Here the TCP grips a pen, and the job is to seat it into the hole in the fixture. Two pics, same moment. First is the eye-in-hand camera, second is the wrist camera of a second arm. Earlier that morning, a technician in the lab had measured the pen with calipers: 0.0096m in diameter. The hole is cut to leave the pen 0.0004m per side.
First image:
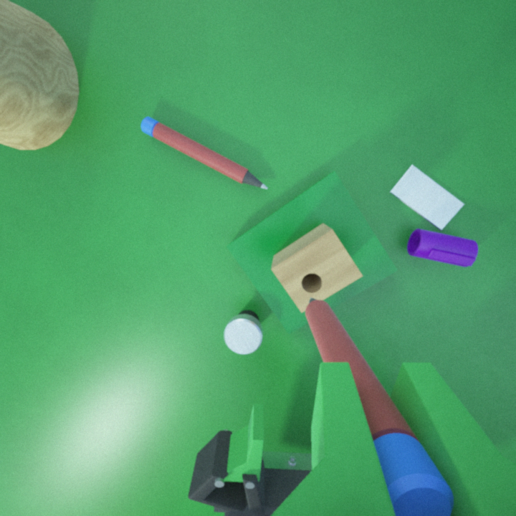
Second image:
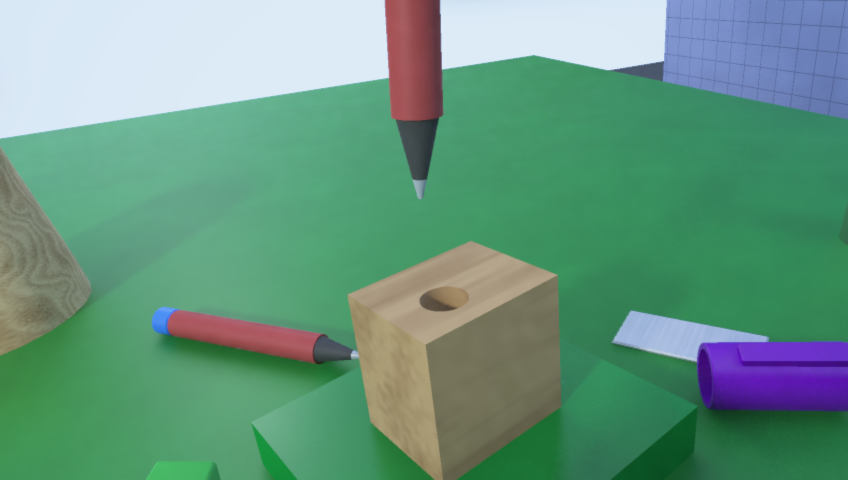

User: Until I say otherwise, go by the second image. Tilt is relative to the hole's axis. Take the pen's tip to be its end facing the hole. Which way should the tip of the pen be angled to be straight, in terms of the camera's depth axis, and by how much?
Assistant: Away from the camera, 1.7°
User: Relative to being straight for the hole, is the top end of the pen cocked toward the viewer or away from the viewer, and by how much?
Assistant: Away from the viewer, 1.7°
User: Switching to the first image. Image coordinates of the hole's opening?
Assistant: [311, 283]
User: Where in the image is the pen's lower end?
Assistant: [311, 298]
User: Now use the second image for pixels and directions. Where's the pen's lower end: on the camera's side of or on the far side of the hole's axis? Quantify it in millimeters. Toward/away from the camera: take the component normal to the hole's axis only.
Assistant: 0.1 mm to the camera's side
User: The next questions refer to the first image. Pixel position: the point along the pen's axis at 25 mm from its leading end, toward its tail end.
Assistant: [323, 321]
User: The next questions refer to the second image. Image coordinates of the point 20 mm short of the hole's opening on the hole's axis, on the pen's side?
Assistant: [434, 208]
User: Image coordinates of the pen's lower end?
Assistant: [420, 198]
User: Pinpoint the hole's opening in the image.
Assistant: [444, 298]
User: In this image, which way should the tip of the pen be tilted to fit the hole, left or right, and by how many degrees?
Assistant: Right, 4.2 degrees
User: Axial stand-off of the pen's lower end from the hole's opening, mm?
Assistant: 22.4 mm
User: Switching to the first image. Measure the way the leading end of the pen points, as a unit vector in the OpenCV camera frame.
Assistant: [0.02, -0.18, 0.98]
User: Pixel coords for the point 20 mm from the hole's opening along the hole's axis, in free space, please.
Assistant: [316, 296]
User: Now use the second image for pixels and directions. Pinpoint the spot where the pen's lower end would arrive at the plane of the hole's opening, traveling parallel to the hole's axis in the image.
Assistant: [432, 300]
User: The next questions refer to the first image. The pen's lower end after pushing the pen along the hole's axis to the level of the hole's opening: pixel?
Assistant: [307, 283]
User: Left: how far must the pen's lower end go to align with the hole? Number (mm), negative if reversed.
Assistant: -2.3
